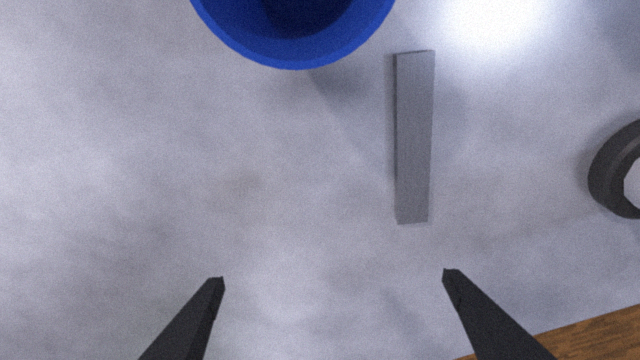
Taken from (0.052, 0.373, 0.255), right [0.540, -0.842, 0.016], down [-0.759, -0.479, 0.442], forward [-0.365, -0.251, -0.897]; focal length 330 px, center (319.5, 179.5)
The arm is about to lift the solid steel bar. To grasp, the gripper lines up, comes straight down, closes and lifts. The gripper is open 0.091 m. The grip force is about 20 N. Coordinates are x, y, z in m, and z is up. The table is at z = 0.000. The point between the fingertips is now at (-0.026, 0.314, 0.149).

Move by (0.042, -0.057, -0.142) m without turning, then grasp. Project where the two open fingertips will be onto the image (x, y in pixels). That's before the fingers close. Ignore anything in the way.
(355, 149) and (469, 145)

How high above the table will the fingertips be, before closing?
0.008 m

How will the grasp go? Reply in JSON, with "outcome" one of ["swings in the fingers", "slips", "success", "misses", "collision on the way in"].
{"outcome": "success"}

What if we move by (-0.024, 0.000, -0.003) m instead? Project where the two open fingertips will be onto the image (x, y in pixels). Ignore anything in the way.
(203, 311) and (404, 304)

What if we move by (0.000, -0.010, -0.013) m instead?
(251, 270) and (448, 263)

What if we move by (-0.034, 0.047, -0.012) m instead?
(103, 269) and (303, 262)

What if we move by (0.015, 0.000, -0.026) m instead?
(251, 222) and (443, 215)
